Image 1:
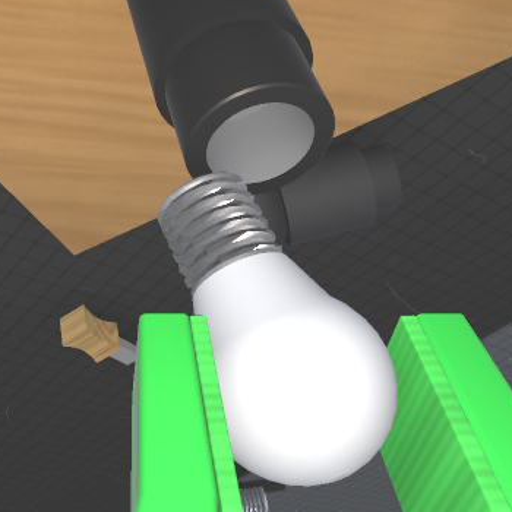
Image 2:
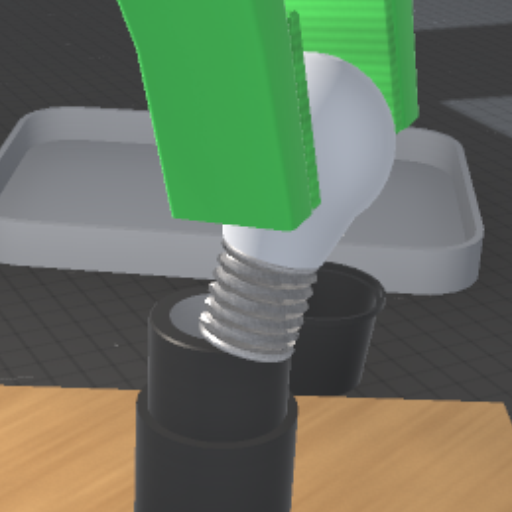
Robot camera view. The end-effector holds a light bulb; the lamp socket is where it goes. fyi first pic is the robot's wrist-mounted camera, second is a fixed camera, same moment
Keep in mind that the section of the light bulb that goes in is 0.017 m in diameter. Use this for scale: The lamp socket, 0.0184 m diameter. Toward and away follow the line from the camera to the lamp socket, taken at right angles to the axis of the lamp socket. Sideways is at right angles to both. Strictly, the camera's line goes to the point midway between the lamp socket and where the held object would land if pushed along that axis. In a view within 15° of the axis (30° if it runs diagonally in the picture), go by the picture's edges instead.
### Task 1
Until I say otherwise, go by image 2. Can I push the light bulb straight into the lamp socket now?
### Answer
Not yet. Swing the light bulb's tail end 13° left and 7° closer to the camera, pivoting on its leading end. Move the light bulb 4.3 mm left and 13.1 mm farther from the camera. Then slide it straight in.
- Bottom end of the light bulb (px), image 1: [199, 200]
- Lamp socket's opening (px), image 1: [259, 145]
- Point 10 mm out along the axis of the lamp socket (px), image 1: [277, 187]
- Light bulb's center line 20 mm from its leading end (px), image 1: [248, 297]
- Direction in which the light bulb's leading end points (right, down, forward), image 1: [-0.31, -0.80, 0.52]
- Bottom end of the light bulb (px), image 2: [245, 341]
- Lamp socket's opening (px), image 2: [221, 316]
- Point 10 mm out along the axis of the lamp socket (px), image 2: [223, 265]
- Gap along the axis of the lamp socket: 2.4 mm
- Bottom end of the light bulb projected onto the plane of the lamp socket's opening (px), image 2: [244, 353]
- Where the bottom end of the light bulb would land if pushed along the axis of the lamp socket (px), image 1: [196, 190]
